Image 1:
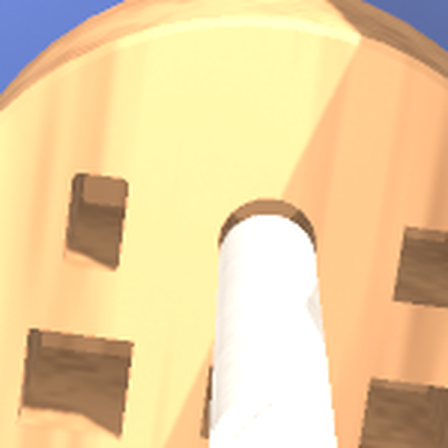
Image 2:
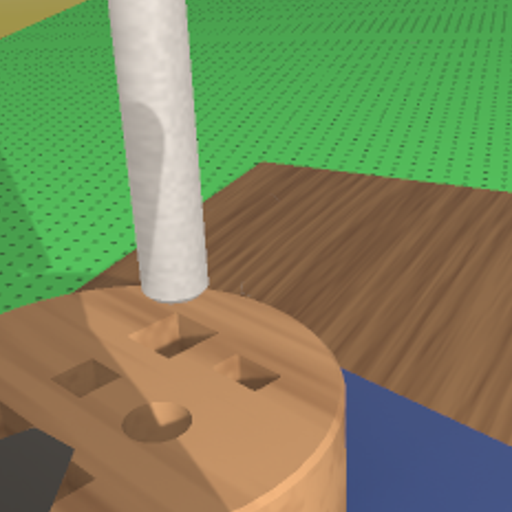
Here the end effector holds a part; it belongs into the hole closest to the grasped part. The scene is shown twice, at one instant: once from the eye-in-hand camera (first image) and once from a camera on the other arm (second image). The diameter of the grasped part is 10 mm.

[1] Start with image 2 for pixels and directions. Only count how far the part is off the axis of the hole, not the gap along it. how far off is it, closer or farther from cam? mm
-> closer, 5 mm

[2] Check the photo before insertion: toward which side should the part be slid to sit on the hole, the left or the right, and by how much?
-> The left, 5 mm

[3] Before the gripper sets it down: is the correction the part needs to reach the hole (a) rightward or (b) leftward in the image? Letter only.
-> b
